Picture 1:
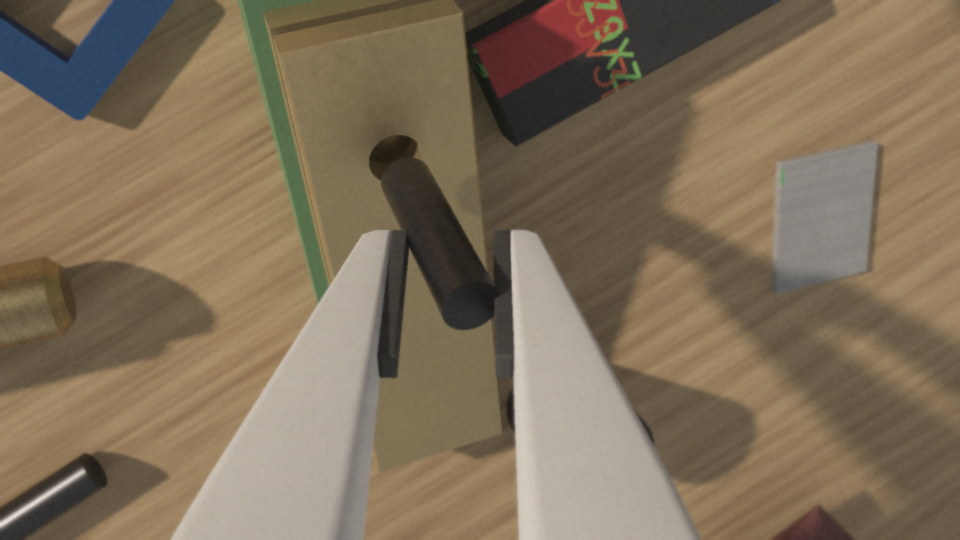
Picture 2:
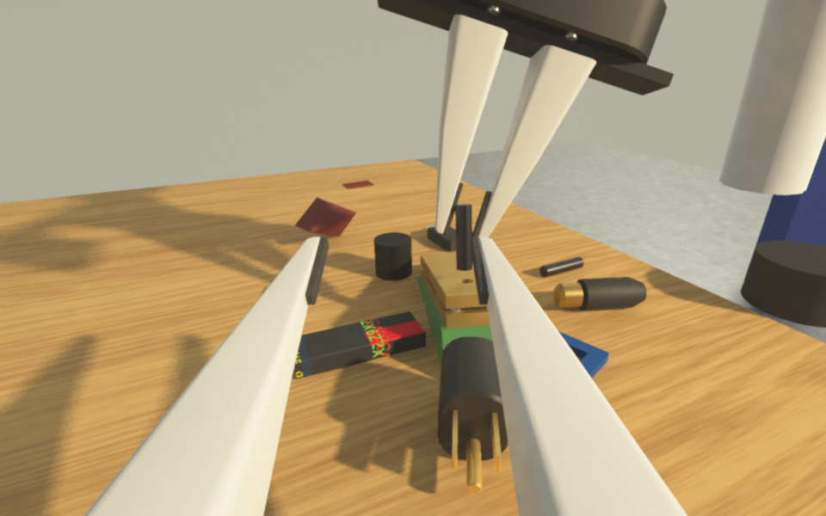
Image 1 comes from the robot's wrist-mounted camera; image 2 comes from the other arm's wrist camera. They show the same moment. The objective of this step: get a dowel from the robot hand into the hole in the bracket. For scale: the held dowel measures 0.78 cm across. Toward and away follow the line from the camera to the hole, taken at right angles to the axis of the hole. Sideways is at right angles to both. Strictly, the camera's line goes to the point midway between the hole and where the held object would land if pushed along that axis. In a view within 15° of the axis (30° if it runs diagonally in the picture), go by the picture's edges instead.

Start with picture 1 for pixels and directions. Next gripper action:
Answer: It's lined up and straight, so slide it straight in.
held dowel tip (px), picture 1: x=406, y=180
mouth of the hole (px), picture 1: x=395, y=159
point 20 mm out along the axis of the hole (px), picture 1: x=432, y=231
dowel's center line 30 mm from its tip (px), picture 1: x=469, y=302
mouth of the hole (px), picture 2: x=464, y=281
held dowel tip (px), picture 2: x=464, y=268
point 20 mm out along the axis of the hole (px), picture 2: x=464, y=240
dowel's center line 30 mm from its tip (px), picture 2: x=463, y=206
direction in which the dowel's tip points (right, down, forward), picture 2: [0.04, 0.98, 0.21]
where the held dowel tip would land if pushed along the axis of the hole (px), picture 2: x=464, y=281
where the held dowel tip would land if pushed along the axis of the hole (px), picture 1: x=395, y=160
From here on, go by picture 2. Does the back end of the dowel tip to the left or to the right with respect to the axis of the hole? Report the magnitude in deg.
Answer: 0 degrees
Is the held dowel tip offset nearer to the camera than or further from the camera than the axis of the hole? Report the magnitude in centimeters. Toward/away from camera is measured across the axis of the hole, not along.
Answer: further, 0.01 cm
